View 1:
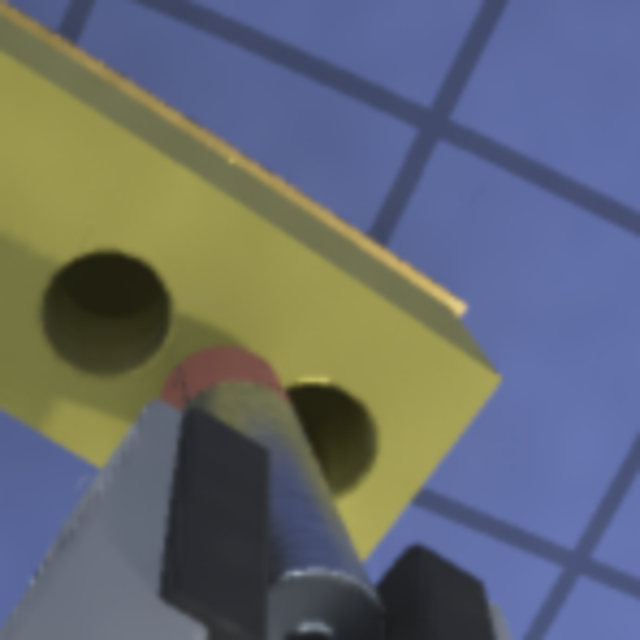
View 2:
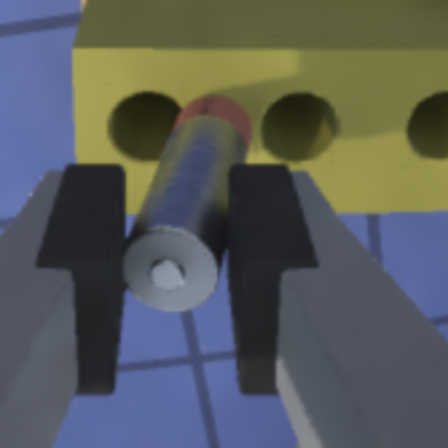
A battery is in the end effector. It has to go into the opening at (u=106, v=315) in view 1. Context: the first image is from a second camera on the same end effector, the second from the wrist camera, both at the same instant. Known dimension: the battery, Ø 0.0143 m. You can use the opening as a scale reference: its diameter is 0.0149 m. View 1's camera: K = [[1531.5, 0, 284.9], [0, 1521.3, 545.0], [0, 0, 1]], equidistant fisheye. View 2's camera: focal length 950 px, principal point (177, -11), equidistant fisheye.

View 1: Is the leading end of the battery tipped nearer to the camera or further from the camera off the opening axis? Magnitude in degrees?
nearer, 7.0°

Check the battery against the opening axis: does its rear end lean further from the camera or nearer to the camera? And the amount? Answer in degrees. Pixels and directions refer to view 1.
further, 7.0°

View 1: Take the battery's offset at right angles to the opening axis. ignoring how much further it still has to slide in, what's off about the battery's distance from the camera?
it's too far

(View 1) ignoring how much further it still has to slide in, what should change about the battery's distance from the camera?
make it closer
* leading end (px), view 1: (220, 401)
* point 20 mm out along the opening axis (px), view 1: (99, 364)
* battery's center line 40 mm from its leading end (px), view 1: (286, 582)
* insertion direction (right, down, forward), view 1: [-0.07, -0.40, 0.92]
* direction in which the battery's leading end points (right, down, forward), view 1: [-0.19, -0.50, 0.85]
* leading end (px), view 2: (214, 129)
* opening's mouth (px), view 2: (299, 128)
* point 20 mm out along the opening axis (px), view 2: (312, 179)
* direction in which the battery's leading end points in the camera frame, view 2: [0.17, -0.27, 0.95]
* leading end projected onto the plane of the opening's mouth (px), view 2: (214, 124)
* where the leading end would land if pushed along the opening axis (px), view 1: (220, 395)

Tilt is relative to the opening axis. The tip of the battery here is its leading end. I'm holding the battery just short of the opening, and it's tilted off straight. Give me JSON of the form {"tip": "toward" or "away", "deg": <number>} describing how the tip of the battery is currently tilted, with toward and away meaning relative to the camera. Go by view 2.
{"tip": "away", "deg": 3.9}

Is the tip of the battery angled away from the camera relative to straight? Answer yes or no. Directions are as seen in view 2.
yes
